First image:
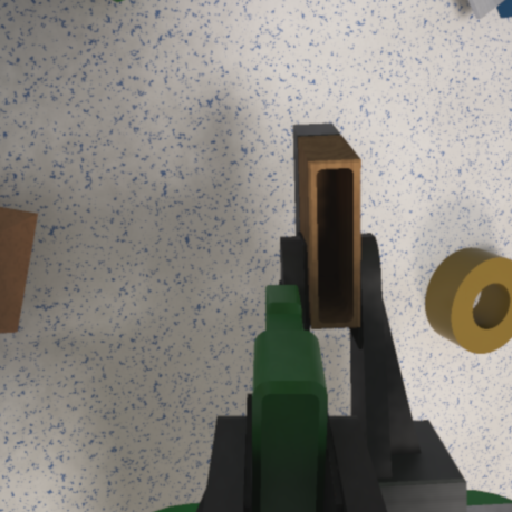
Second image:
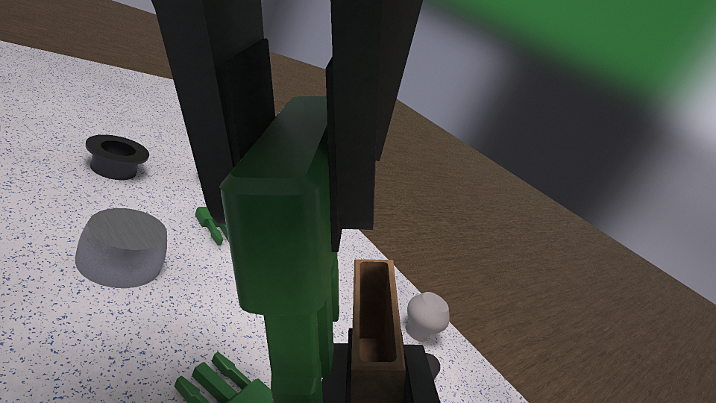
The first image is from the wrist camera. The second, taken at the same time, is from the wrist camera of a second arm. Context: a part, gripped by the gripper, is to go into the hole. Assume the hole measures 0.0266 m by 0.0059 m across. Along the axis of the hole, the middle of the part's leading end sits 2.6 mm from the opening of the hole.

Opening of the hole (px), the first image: [335, 248]
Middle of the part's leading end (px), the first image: [280, 350]
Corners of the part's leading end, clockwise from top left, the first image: [265, 284], [298, 285], [294, 411], [264, 411]
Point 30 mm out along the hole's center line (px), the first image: [368, 335]
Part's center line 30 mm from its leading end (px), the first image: [286, 470]
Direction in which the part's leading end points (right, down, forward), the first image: [-0.01, -0.29, 0.96]
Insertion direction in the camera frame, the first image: [-0.03, -0.30, 0.95]
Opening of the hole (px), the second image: [375, 304]
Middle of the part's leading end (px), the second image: [314, 365]
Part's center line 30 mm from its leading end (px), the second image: [300, 174]
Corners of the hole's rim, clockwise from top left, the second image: [359, 261], [387, 262], [397, 362], [359, 361]
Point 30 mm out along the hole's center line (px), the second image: [383, 148]
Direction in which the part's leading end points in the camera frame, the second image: [0.00, 0.89, 0.45]
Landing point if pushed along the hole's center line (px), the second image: [314, 377]
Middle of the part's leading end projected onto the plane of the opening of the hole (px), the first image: [280, 342]
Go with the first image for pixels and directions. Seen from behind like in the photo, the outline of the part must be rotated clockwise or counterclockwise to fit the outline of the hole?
counterclockwise
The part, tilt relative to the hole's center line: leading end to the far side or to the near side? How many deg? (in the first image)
Far side, 1°
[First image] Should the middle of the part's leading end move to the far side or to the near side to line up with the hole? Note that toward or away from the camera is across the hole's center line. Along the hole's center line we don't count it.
Near side
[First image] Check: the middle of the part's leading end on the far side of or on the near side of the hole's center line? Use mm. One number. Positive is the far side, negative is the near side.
14.7
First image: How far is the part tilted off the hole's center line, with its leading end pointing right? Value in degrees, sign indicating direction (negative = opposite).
1
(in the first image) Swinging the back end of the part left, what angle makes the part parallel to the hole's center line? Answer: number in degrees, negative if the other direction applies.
-1
